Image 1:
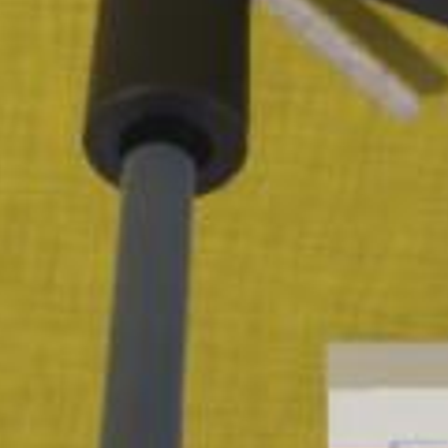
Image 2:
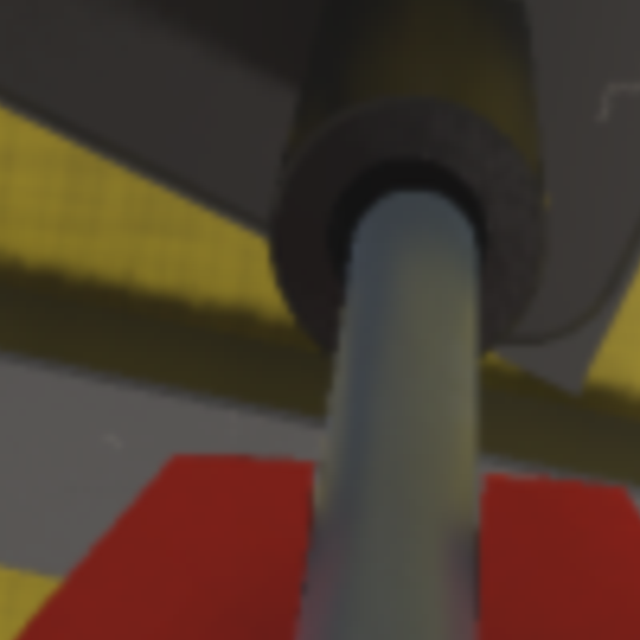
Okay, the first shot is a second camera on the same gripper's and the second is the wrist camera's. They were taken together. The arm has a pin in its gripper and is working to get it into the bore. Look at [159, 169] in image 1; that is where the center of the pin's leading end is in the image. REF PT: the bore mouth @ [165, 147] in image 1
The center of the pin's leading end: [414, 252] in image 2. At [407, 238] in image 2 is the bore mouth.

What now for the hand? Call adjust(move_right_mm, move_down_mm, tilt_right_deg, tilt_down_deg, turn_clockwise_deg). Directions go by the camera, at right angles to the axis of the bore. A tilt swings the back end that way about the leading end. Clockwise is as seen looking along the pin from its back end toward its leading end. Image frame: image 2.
adjust(-0.4, 0.0, 0, 0, 0)
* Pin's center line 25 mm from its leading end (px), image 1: [141, 428]
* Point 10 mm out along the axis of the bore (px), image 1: [159, 240]
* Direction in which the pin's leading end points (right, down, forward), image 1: [0.05, -0.65, 0.75]
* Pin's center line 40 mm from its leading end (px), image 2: [392, 564]
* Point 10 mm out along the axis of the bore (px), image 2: [402, 296]
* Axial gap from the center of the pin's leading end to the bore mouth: 2.4 mm
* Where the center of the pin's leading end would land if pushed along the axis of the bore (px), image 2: [415, 238]
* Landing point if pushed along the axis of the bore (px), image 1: [160, 147]
